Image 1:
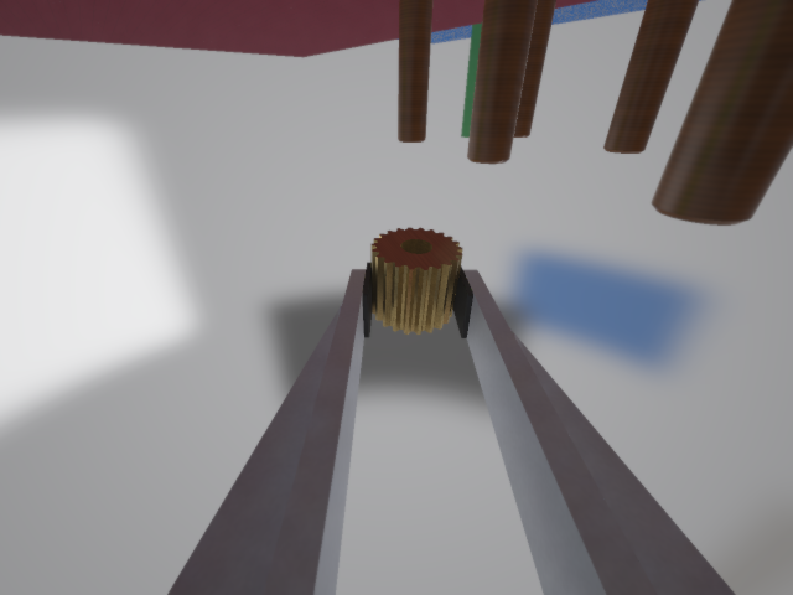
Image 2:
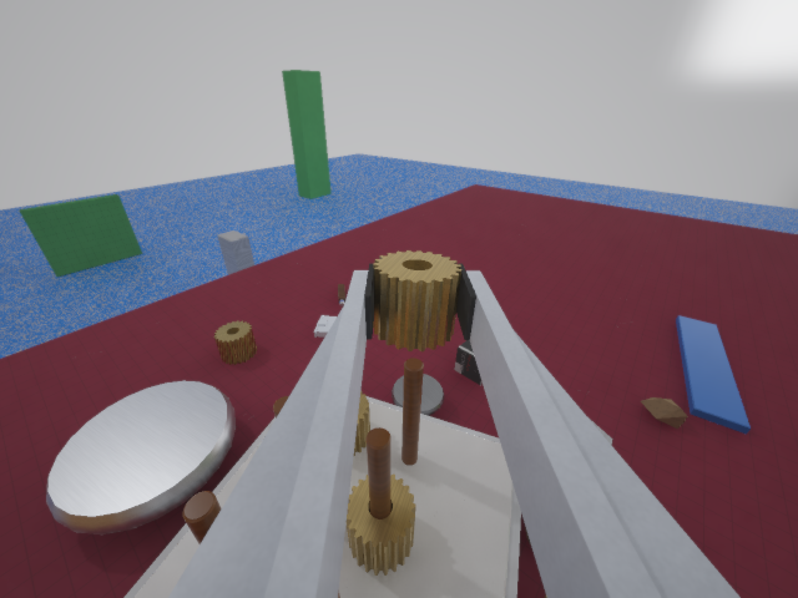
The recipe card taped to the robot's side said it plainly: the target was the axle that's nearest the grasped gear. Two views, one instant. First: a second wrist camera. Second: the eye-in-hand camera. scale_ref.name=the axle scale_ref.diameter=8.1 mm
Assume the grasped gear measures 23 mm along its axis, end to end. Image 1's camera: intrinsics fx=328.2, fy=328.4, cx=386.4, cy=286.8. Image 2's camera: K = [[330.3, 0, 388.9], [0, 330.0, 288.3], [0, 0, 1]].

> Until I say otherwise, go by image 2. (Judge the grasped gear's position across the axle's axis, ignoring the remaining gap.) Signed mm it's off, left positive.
1 mm

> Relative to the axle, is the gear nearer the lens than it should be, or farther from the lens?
Nearer

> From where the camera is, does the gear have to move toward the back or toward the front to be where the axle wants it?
back

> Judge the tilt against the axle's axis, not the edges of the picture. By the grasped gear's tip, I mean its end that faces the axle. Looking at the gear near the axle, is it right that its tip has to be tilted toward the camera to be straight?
No

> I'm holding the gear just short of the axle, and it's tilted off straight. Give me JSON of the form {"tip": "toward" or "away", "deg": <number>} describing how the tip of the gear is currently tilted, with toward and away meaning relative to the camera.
{"tip": "toward", "deg": 5}
